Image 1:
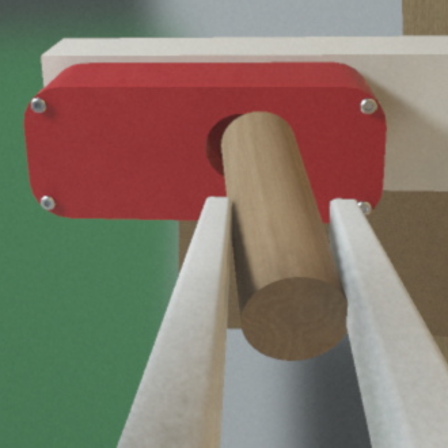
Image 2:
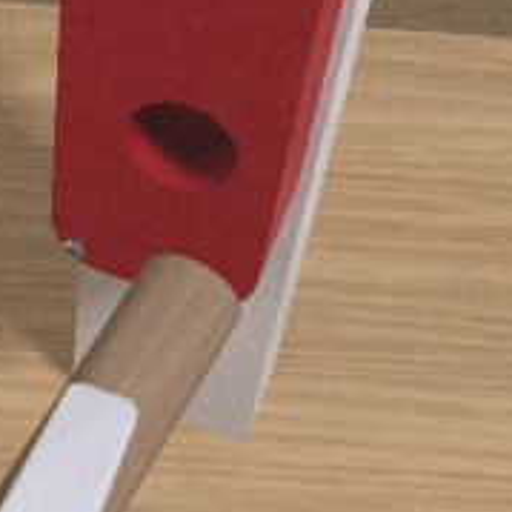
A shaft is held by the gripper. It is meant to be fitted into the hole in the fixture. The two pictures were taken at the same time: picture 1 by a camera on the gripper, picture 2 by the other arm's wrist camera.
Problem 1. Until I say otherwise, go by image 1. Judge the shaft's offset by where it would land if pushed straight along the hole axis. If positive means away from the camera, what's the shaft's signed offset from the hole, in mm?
-11.6 mm
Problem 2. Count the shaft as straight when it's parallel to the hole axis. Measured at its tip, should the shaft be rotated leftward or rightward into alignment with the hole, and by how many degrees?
Rightward, 6°
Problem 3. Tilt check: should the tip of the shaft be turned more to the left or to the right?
right
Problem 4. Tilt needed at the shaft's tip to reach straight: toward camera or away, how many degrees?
Away, 8°
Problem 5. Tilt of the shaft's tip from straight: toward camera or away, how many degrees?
Toward, 8°
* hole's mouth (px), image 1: (241, 148)
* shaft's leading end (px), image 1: (258, 144)
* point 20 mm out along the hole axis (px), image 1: (240, 176)
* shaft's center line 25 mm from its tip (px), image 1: (270, 202)
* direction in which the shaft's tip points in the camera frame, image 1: [-0.01, -0.41, 0.91]
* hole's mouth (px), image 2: (180, 148)
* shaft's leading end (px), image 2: (191, 292)
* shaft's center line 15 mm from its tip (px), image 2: (149, 359)
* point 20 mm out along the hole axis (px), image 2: (142, 227)
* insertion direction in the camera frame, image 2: [0.36, -0.73, 0.58]
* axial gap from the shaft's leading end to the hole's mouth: 26.3 mm
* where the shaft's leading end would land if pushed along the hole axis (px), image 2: (238, 185)
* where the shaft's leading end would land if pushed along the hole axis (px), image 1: (257, 111)
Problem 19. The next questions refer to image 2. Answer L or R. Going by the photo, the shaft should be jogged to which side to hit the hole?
L
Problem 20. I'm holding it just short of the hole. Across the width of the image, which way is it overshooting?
To the right.
